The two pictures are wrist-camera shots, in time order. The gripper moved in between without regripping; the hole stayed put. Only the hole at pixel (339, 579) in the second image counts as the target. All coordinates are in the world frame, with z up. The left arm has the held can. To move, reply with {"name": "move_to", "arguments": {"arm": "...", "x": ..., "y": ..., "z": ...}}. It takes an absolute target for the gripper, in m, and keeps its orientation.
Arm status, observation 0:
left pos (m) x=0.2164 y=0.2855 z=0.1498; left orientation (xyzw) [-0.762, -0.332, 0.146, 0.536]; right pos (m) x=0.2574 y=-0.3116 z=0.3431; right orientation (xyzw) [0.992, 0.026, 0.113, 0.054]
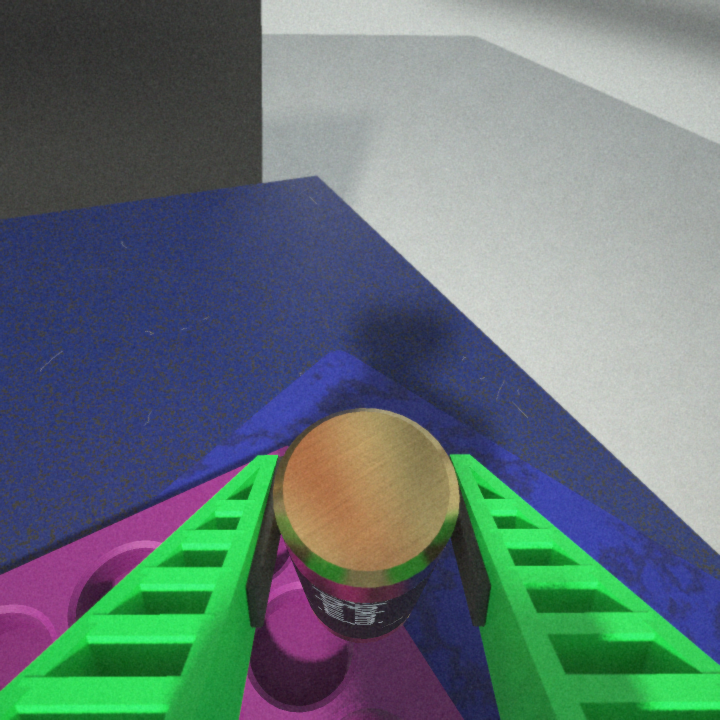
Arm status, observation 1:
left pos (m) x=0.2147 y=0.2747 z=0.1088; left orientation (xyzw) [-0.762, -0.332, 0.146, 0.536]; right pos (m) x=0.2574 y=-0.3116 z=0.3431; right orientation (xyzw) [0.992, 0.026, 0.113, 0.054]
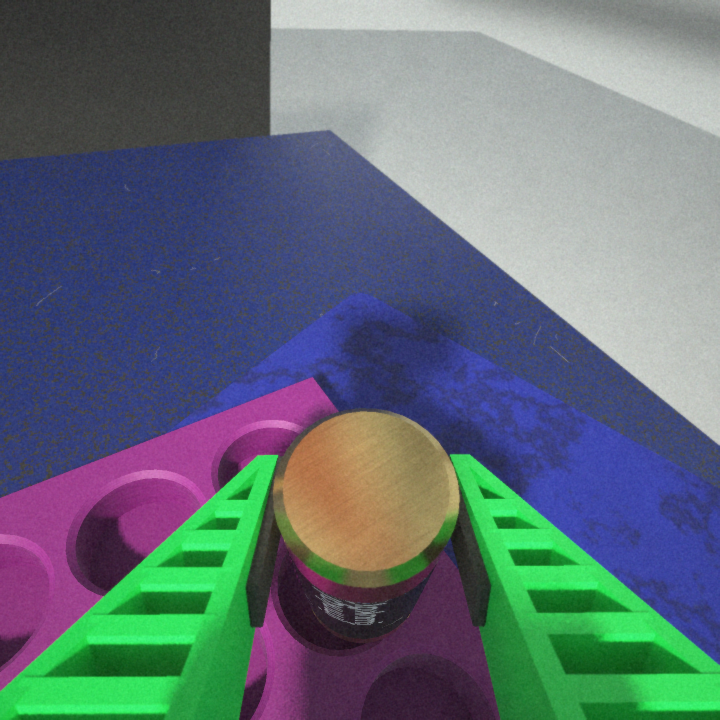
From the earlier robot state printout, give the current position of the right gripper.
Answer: x=0.2574 y=-0.3116 z=0.3431
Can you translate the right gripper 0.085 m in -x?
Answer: {"name": "move_to", "arguments": {"arm": "right", "x": 0.1724, "y": -0.3116, "z": 0.3431}}
